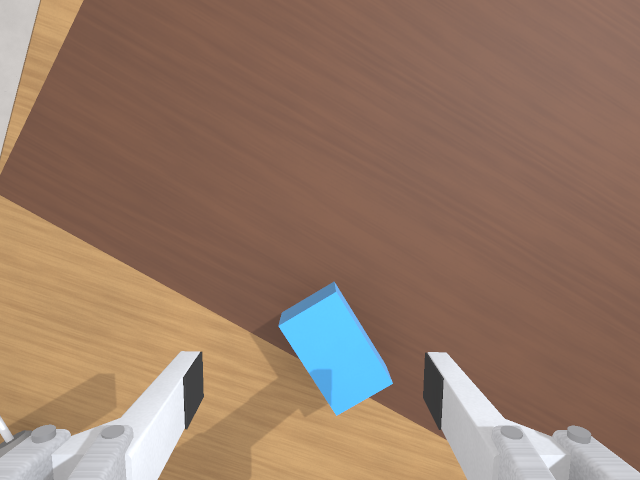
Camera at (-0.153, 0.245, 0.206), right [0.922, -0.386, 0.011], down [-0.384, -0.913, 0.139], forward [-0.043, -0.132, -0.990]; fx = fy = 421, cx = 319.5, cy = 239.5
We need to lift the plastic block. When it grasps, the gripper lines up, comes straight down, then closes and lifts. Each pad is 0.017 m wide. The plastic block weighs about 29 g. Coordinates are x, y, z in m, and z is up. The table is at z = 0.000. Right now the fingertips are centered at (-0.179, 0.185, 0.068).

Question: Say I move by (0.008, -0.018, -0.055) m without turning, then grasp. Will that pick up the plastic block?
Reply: Yes
